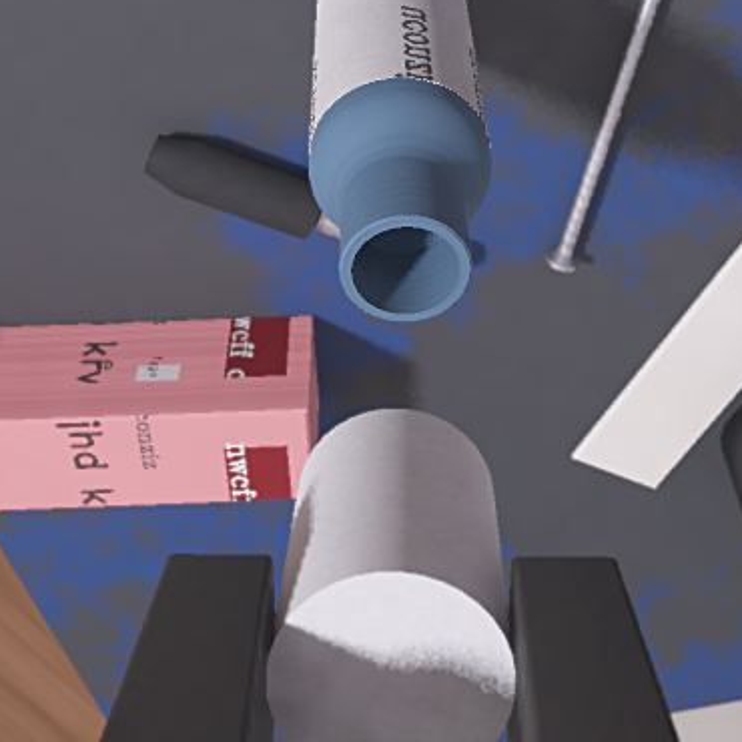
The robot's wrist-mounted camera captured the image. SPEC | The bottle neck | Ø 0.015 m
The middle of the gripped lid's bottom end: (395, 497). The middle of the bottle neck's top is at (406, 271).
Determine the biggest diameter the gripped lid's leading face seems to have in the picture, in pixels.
194

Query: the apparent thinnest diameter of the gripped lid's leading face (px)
176

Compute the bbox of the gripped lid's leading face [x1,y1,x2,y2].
[298, 407, 493, 584]

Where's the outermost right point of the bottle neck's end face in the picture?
(472, 268)

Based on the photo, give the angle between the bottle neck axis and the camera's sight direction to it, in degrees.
37

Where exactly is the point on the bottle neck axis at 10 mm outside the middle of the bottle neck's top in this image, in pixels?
(409, 329)

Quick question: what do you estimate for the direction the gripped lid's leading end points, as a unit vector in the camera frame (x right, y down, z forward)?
[0.01, -0.23, 0.97]

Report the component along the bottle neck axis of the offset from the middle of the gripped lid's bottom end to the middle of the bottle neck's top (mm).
29

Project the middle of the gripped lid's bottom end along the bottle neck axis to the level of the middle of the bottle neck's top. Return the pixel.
(389, 305)

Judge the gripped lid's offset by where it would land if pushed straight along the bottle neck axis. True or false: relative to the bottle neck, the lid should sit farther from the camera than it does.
False

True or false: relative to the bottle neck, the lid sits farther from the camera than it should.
True

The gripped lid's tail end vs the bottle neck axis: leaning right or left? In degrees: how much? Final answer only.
2° left

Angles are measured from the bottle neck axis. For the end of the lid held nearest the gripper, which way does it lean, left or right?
left

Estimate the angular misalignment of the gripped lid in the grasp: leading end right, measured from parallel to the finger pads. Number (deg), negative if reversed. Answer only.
1

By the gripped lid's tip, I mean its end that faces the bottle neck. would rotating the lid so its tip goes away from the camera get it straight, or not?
no

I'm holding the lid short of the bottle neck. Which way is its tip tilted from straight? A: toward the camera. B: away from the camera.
B
